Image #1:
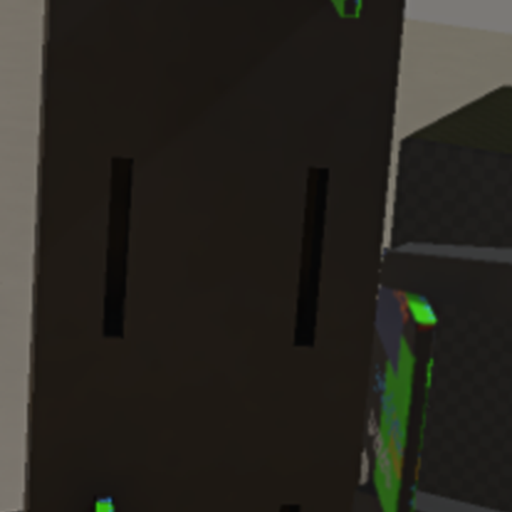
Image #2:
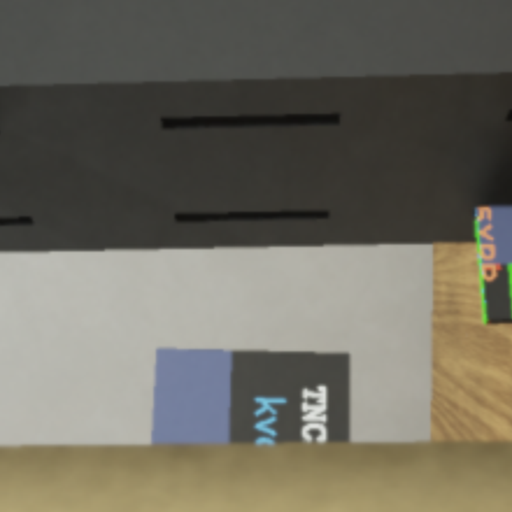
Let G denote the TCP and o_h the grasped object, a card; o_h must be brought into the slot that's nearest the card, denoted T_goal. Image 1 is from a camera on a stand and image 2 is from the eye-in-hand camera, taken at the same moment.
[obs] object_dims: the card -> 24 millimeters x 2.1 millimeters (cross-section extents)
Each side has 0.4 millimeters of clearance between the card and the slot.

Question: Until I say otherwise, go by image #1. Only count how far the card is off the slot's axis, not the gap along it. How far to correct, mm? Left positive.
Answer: 4.6 mm
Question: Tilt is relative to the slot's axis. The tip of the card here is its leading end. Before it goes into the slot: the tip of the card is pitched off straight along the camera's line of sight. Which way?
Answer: Away from the lens
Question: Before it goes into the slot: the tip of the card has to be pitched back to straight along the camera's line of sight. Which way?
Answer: Toward the lens
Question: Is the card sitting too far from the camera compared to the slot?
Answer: Yes
